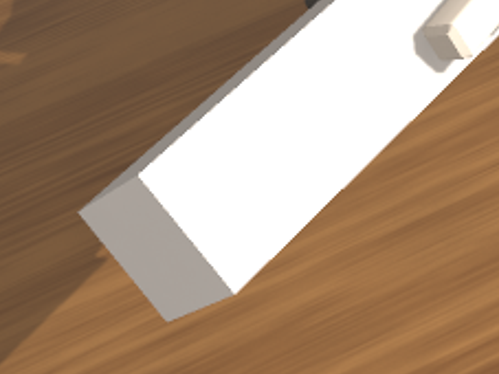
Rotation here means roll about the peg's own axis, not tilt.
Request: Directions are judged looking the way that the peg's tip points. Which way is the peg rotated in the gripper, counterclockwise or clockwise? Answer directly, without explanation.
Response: Clockwise
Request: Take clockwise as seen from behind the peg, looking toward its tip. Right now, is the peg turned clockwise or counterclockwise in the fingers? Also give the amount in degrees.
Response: Clockwise, 17°
